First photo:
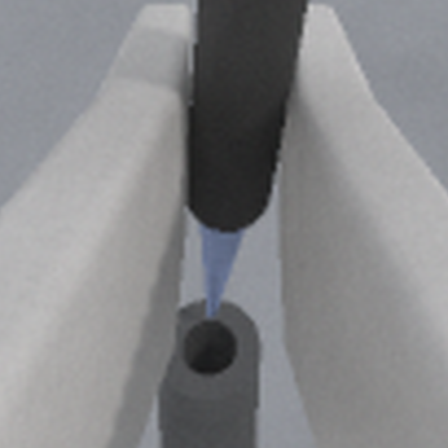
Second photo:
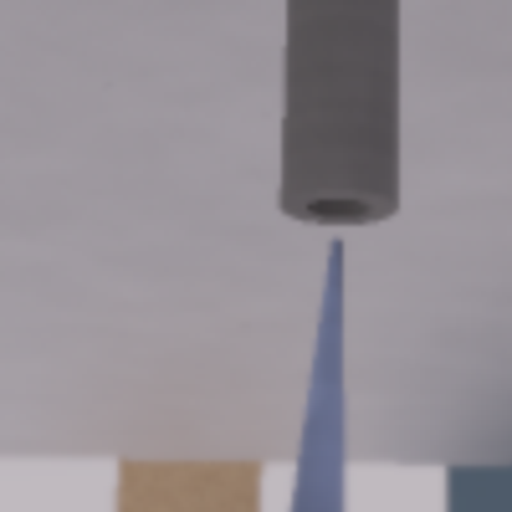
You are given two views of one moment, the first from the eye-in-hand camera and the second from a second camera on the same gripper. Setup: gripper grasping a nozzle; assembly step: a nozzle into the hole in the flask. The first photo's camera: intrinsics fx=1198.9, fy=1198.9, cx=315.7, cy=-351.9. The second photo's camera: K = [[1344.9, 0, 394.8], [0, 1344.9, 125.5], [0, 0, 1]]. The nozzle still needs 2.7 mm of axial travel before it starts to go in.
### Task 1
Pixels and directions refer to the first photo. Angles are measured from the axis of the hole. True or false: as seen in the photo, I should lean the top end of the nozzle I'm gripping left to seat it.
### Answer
True
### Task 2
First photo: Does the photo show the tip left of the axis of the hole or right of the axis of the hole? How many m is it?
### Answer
0.0002 m right
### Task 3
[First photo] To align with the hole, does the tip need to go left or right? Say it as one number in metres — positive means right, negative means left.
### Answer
-0.0002
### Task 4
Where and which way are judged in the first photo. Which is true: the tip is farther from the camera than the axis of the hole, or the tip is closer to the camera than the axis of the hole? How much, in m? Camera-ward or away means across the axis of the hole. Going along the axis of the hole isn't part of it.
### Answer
0.0024 m farther
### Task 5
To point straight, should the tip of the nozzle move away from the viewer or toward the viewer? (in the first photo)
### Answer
toward
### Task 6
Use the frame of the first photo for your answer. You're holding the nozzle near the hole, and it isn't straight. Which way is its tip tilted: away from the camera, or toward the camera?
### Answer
away
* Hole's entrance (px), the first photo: (209, 347)
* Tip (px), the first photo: (211, 312)
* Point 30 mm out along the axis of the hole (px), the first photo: (211, 171)
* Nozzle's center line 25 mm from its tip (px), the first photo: (222, 226)
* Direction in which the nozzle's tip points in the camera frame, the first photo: [-0.11, 0.73, 0.68]
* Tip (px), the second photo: (336, 241)
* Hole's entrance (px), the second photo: (339, 208)
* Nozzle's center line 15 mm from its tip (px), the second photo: (327, 378)
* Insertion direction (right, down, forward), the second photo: [0.00, -0.93, 0.36]
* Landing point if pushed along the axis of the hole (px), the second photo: (337, 215)
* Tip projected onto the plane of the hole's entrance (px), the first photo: (211, 326)
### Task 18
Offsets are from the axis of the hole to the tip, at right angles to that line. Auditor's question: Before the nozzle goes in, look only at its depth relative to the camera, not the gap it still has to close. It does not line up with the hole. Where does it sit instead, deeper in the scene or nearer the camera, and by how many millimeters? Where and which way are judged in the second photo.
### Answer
Deeper in the scene, 2.5 mm
